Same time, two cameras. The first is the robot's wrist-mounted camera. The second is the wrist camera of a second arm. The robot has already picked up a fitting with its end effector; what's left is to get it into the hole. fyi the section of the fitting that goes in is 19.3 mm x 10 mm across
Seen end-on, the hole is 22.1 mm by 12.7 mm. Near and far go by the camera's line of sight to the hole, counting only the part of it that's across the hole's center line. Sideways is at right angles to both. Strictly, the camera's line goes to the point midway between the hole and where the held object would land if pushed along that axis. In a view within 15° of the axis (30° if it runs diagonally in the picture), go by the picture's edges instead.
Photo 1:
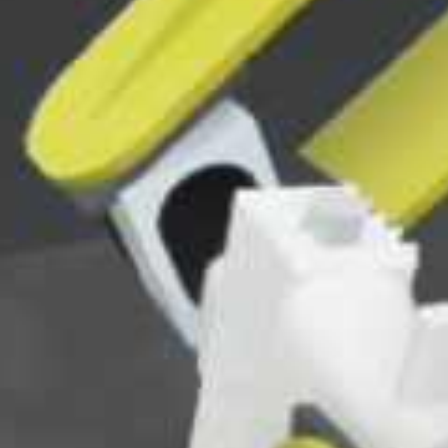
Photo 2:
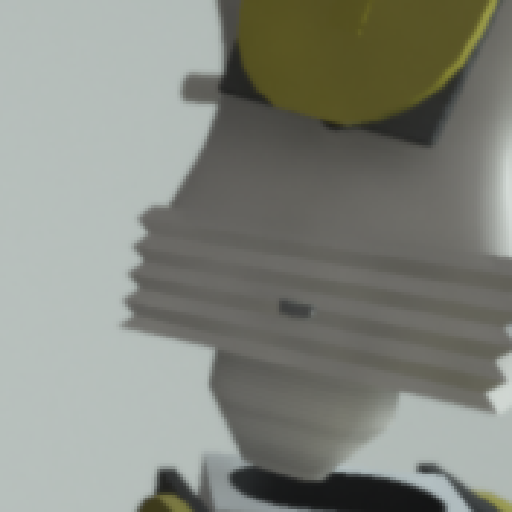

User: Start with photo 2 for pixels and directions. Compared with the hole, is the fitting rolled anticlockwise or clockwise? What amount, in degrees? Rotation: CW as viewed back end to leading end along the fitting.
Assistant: 28° clockwise
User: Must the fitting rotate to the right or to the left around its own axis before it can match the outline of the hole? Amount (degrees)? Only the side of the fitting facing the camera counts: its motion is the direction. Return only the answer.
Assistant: 28° right
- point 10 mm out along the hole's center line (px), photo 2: (349, 406)
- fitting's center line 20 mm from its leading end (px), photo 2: (321, 295)
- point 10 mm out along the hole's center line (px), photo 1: (260, 284)
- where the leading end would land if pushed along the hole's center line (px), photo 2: (279, 478)
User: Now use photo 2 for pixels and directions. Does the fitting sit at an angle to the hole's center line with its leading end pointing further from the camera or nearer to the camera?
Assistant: nearer
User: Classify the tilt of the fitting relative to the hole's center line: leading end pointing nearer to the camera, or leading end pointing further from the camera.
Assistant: nearer
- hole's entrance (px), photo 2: (333, 491)
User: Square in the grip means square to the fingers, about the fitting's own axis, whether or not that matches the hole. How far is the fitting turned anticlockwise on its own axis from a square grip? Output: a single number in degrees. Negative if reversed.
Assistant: 0
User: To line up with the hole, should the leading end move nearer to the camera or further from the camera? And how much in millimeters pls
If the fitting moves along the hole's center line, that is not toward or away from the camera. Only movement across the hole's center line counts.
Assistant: 1.0 mm nearer
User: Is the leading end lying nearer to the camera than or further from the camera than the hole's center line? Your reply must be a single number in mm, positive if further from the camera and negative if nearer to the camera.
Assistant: +1.0
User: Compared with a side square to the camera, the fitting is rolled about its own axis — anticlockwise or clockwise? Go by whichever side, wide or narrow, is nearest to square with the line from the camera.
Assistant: clockwise
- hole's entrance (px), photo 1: (221, 240)
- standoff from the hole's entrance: 1.4 mm
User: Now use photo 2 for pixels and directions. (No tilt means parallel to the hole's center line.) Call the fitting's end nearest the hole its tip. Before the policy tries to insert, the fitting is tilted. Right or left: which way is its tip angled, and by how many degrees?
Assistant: Left, 3 degrees
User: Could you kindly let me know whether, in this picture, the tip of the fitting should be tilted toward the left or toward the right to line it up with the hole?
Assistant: The tip should be tilted toward the right.
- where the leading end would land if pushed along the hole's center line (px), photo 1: (217, 281)
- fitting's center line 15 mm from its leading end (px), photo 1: (271, 355)
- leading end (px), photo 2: (281, 467)
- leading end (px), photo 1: (222, 286)
